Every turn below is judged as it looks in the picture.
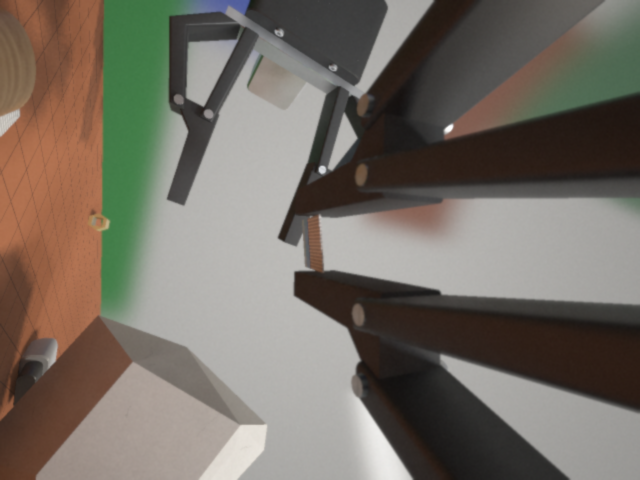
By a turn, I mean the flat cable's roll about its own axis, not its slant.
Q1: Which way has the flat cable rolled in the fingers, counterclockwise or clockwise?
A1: Counterclockwise
